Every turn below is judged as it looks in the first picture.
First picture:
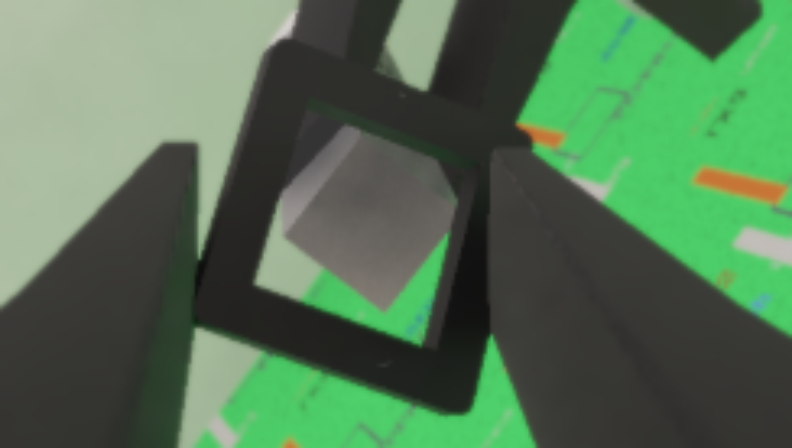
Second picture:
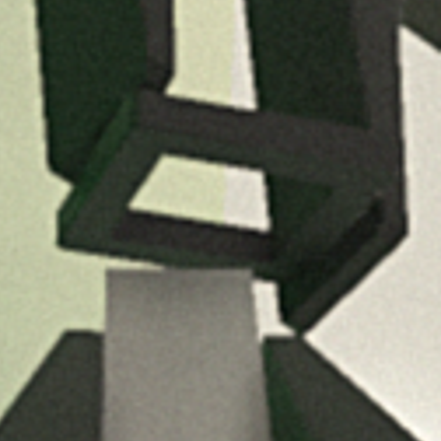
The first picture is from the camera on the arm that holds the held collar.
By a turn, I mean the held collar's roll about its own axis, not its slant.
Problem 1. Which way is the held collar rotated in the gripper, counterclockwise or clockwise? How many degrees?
clockwise, 16°
